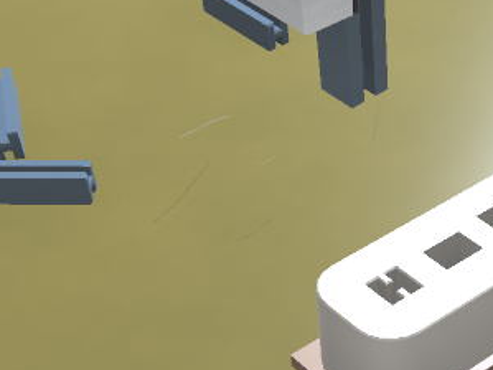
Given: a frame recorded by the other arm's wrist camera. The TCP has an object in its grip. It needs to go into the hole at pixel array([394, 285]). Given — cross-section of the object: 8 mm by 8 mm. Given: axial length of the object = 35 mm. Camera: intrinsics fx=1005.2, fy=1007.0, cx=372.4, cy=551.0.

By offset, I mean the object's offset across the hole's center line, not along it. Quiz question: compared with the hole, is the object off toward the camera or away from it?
Toward it
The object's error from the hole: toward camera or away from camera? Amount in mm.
Toward camera, 6.0 mm.
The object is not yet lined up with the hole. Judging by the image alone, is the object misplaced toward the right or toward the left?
Toward the left
